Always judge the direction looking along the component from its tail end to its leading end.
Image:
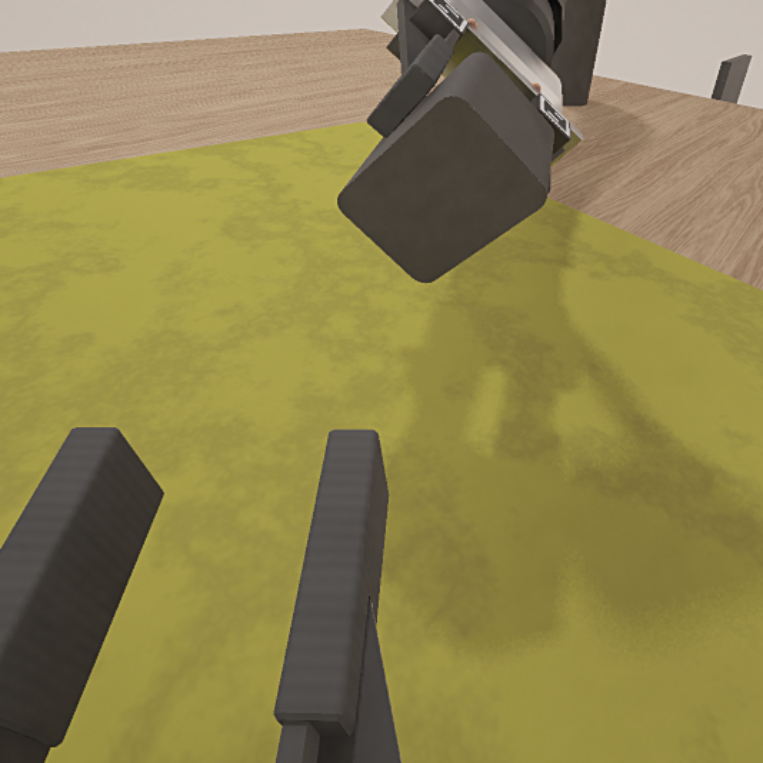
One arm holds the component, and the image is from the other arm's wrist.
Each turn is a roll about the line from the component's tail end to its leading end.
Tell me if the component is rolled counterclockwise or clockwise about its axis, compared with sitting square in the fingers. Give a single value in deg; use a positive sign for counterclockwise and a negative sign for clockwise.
4
